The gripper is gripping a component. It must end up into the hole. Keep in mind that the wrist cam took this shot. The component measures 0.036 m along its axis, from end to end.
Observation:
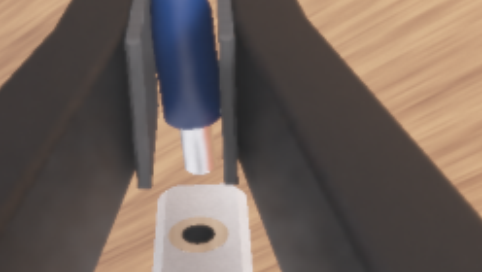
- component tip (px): (201, 168)
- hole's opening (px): (198, 234)
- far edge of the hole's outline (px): (198, 224)
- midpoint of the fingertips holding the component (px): (186, 41)
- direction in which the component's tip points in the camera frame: [0.11, 0.88, 0.46]
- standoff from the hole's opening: 11 mm
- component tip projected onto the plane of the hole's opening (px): (203, 221)
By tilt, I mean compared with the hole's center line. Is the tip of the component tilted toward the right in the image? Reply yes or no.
yes
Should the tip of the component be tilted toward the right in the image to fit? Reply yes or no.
no
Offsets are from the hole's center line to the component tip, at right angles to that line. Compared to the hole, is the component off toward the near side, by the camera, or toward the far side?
Toward the far side, 4 mm.
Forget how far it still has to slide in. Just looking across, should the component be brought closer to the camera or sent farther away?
closer
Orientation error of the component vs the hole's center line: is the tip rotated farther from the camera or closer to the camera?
farther
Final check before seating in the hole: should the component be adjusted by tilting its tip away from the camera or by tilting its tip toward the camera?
It should be adjusted by tilting its tip 3° toward the camera.
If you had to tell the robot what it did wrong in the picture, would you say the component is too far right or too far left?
I'd say it's too far right.
